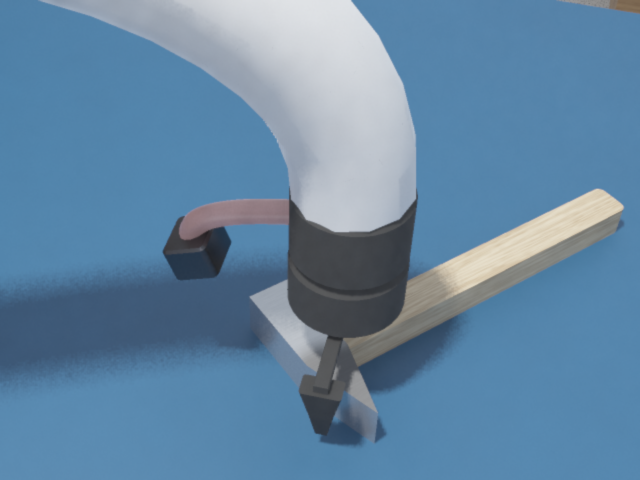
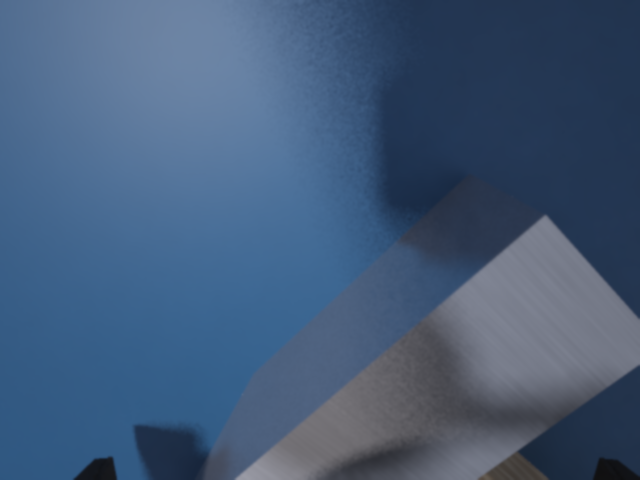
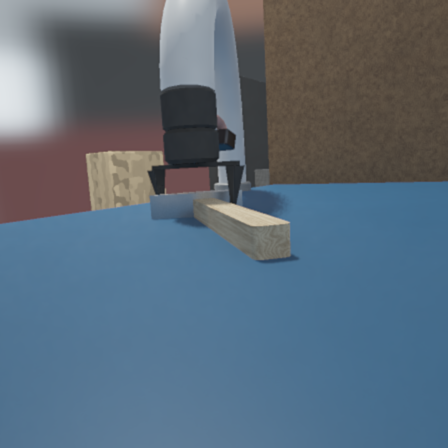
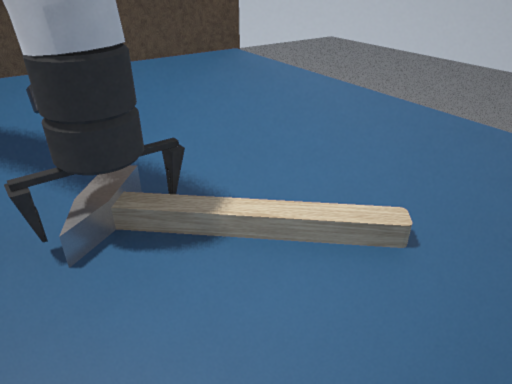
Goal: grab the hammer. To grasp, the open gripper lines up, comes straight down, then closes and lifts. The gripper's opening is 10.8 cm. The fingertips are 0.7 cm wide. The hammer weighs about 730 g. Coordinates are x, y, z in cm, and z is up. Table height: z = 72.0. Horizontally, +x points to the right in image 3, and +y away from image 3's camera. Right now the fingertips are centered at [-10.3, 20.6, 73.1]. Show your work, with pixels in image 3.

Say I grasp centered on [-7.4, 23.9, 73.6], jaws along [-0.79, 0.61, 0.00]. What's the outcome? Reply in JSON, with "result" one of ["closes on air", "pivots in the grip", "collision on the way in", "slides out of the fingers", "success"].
Open fingertips: [189, 200] and [252, 201]
Their height above the table: 1.6 cm
Way in: clear.
The fingers overlap it by 1.4 cm from their tips.
Width at the pads: 4.0 cm
Once gripped, the pads press on it about 25° from head-on.
Weight: about 730 g
Center of mass: [206, 204], 3.6 cm horizontally from the middle of where it's gripped
That's more twist than the pads can resist.
Answer: {"result": "pivots in the grip"}
